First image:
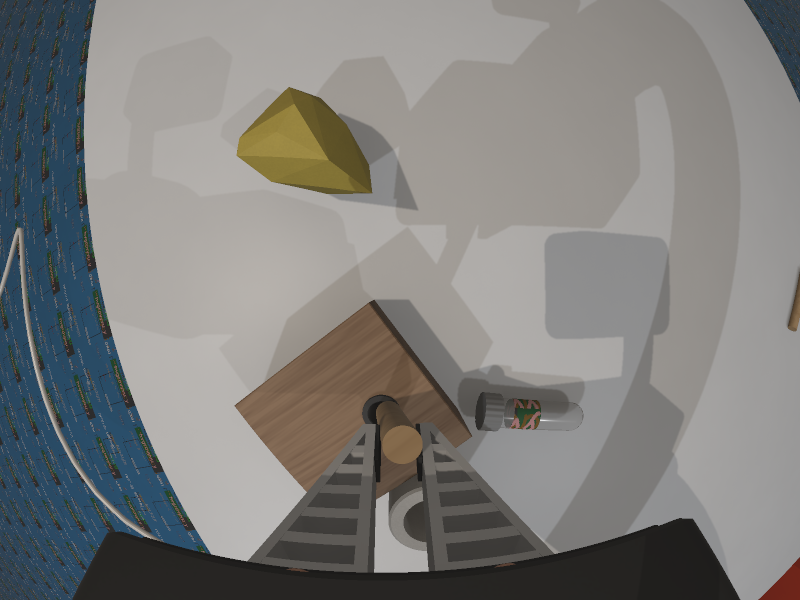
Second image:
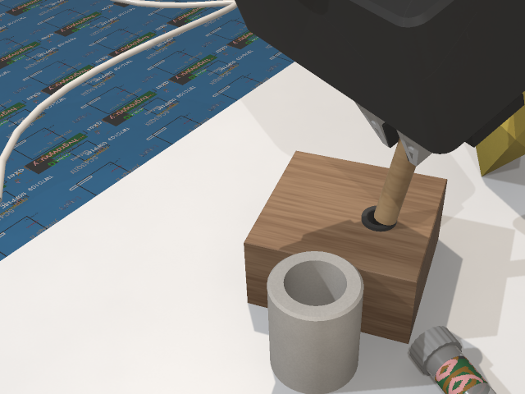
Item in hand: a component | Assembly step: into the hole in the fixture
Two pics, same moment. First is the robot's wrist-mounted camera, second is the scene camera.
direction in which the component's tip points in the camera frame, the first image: [-0.09, 0.17, 0.98]

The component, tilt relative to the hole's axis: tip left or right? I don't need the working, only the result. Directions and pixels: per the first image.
left

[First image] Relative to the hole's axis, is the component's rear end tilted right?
yes
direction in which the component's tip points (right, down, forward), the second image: [-0.16, 0.79, 0.60]
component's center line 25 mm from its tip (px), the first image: (393, 424)
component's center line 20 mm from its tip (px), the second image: (397, 182)
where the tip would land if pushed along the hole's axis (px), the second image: (385, 219)
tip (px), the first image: (388, 413)
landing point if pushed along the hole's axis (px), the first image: (388, 412)

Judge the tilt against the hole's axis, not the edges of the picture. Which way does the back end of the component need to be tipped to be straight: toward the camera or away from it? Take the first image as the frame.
The back end needs to be tipped away from the camera.

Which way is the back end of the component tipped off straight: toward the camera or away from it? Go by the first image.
The back end is tipped toward the camera.
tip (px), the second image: (385, 217)
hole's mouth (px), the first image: (381, 414)
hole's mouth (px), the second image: (379, 216)
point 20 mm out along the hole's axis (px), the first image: (379, 432)

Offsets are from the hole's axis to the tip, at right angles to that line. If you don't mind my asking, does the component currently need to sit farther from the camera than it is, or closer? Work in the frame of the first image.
farther
